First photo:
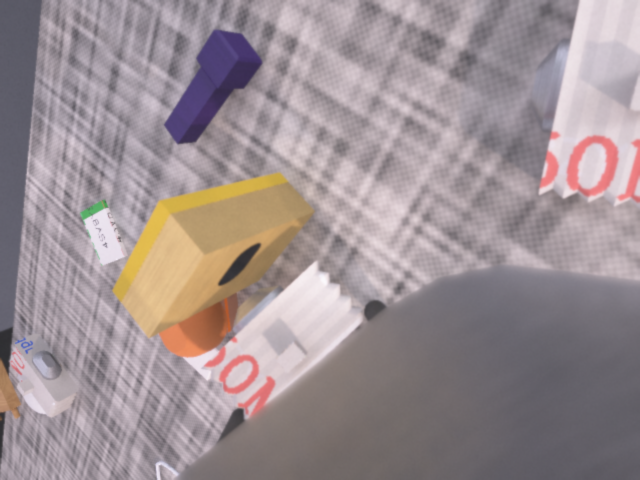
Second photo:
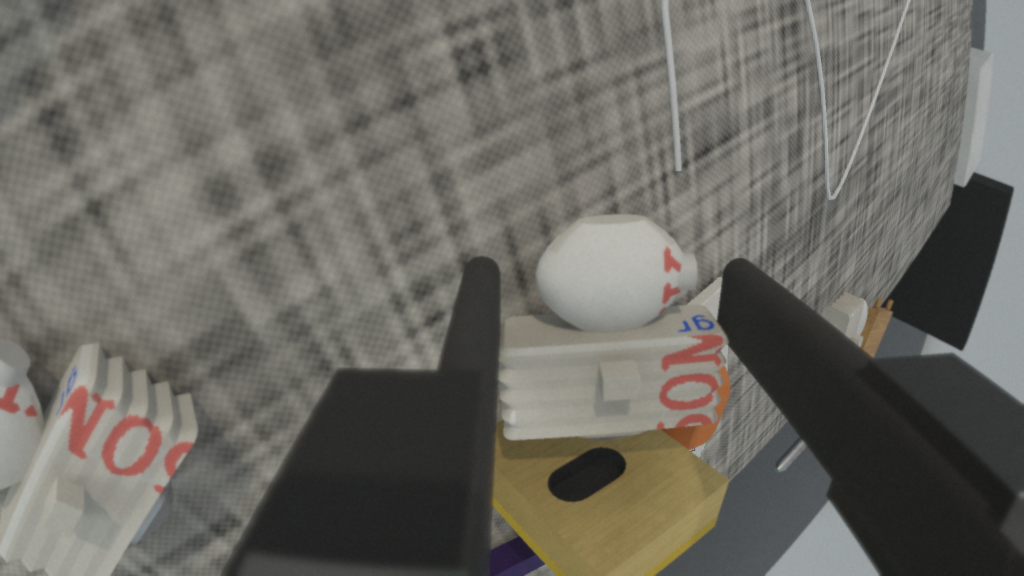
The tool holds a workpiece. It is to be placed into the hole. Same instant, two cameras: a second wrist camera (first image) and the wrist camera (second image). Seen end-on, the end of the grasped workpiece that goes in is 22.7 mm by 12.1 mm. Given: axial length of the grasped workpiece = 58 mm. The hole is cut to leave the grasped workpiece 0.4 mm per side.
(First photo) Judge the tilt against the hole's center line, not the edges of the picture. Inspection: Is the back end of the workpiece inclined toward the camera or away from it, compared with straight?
The back end is inclined 5° away from the camera.

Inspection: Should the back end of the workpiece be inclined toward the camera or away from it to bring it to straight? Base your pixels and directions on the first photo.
The back end should be inclined 5° toward the camera.

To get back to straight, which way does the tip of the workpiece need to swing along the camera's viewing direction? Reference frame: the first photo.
Away from the camera

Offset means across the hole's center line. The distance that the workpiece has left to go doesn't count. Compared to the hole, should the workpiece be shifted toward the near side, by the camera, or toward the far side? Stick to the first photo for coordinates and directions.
Toward the near side, 5.3 mm.

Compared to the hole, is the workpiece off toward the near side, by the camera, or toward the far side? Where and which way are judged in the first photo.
Toward the far side, 5.3 mm.

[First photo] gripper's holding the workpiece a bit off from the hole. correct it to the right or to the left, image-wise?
to the right

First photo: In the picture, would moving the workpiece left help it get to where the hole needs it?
No

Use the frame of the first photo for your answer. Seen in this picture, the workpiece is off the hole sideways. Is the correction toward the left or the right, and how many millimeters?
Toward the right, 5.0 mm

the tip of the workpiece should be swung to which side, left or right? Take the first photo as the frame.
right

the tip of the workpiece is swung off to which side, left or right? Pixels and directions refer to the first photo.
left

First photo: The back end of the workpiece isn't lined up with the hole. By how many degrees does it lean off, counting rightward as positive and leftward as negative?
+2°
